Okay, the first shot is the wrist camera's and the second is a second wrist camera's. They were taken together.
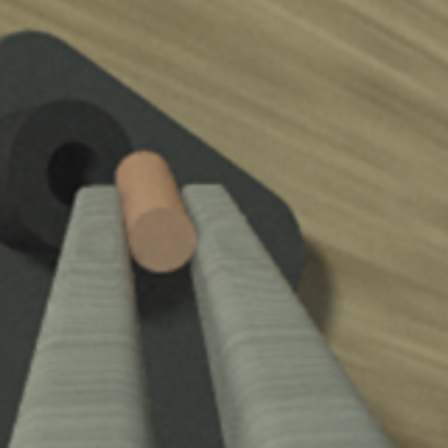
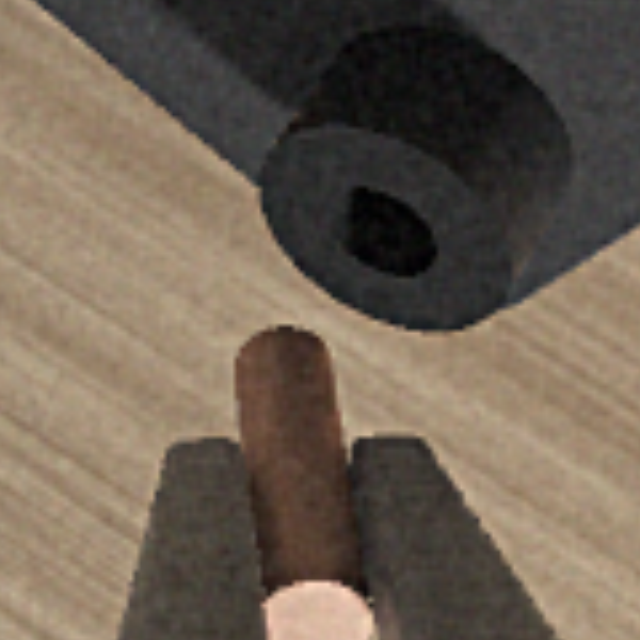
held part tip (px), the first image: [143, 179]
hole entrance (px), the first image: [75, 174]
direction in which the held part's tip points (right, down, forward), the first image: [0.01, -0.21, 0.98]
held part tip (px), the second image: [283, 367]
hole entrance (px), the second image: [381, 233]
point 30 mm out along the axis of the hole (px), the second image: [211, 499]
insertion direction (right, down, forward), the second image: [0.49, -0.70, 0.51]
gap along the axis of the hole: 18 mm
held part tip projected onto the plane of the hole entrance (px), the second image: [381, 214]
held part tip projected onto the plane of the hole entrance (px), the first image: [77, 189]
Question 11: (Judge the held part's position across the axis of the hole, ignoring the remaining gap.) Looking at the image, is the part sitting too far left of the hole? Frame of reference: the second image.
Yes
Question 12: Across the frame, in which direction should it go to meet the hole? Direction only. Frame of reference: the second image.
right
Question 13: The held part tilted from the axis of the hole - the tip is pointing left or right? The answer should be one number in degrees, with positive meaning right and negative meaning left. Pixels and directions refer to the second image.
-22
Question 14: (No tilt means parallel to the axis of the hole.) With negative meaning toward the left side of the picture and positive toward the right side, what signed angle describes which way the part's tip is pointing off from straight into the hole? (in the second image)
-22°
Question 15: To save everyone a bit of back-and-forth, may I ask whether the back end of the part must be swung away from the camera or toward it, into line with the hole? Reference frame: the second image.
Away
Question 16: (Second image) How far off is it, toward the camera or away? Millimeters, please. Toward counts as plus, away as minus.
+2 mm
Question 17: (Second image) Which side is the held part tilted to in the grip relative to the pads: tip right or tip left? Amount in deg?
0°
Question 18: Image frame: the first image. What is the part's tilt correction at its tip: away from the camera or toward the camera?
The tip needs 32° toward the camera.
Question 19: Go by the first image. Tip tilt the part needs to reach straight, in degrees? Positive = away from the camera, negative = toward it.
-32°
